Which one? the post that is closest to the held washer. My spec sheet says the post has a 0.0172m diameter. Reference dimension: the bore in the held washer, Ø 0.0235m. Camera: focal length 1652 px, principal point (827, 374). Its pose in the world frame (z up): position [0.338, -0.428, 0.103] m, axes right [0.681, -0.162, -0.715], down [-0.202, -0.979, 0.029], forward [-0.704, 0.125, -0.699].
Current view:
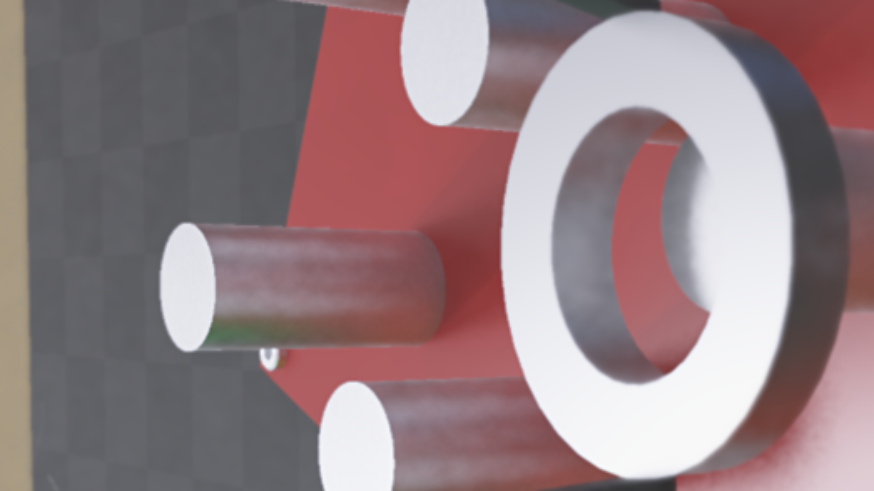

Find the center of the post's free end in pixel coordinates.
(722, 214)
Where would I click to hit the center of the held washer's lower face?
(693, 248)
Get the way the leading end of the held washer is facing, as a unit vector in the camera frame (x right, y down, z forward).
[0.71, -0.03, 0.70]
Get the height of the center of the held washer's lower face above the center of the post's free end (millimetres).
2.5
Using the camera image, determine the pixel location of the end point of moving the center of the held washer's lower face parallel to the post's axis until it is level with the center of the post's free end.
(715, 249)
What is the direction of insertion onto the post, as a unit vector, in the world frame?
[0.00, 0.00, -1.00]
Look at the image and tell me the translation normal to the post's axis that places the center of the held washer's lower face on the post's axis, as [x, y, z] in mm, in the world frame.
[1.6, 2.7, 0.0]
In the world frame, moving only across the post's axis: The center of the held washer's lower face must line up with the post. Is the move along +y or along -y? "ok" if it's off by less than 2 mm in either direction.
+y
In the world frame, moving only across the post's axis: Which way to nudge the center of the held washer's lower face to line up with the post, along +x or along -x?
+x
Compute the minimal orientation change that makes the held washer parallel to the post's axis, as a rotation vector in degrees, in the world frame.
[0, 0, 0]
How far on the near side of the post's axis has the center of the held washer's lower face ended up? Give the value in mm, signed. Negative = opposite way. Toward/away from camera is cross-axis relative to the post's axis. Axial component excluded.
-0.8
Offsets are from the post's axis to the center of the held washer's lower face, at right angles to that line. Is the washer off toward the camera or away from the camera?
away from the camera
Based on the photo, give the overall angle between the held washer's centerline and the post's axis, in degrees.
0
